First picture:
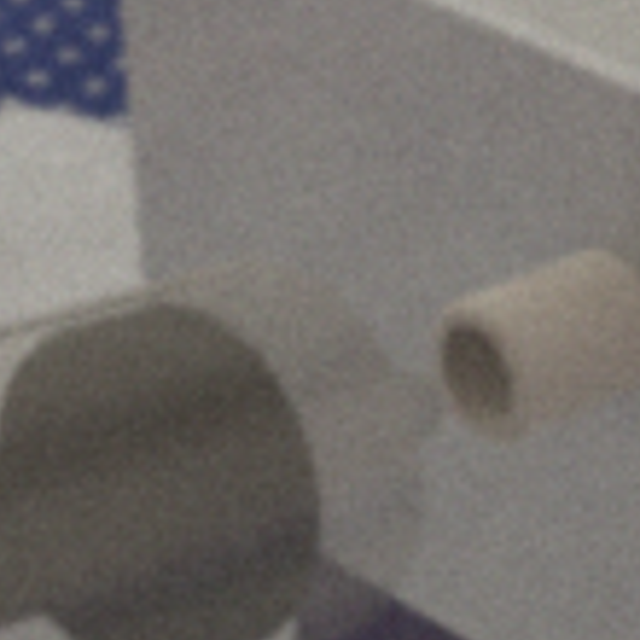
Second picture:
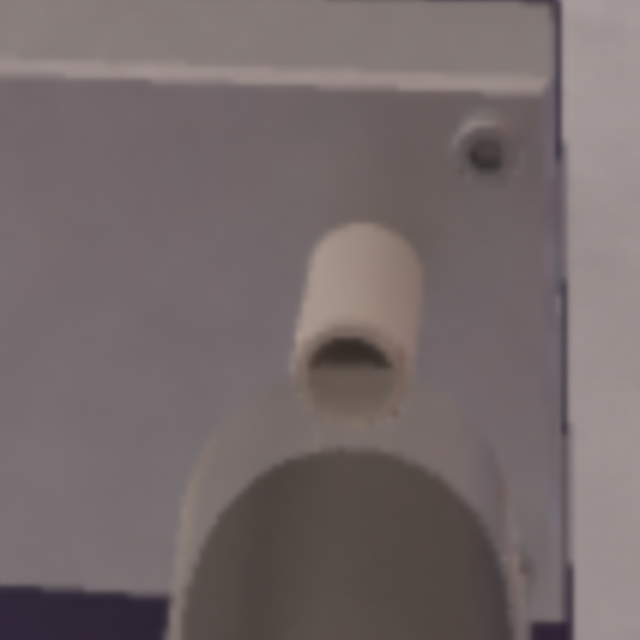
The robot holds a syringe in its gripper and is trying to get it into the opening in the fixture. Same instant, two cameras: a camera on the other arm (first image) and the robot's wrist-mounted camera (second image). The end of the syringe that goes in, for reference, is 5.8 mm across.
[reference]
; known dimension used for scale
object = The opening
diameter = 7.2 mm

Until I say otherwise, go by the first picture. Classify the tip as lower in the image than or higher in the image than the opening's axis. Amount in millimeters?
0.3 mm lower
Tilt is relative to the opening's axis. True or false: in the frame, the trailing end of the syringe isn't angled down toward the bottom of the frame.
True
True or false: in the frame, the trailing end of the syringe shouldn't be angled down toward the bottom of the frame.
False
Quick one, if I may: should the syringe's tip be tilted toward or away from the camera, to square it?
Toward
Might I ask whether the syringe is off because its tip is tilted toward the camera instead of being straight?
No
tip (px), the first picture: (418, 403)
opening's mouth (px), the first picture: (476, 375)
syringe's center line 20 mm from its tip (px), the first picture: (186, 480)
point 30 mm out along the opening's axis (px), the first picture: (88, 534)
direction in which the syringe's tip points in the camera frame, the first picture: [0.59, -0.20, 0.79]
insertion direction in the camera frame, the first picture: [0.69, -0.30, 0.66]
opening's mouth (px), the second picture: (350, 377)
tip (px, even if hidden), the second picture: (347, 426)
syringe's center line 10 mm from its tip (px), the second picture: (347, 513)
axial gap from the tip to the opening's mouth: 5.1 mm
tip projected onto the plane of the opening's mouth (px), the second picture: (354, 378)
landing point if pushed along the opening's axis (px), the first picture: (479, 378)
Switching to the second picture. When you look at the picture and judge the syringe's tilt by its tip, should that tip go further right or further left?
The tip should go further right.
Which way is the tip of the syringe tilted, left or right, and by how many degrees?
Left, 6 degrees
